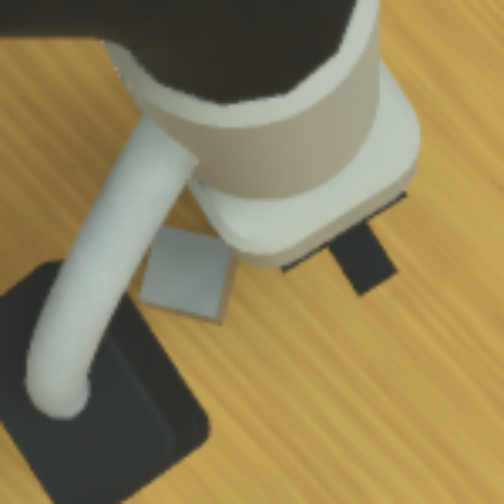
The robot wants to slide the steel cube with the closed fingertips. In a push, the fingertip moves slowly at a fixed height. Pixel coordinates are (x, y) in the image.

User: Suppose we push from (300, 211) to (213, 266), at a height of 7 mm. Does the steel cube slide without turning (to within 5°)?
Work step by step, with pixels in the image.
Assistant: In the image, it goes mostly left.
The center of mass is at (190, 276).
The push's line passes through the center of mass.
Pushing left, through the center of mass, slides it with almost no turn.
Answer: Yes.
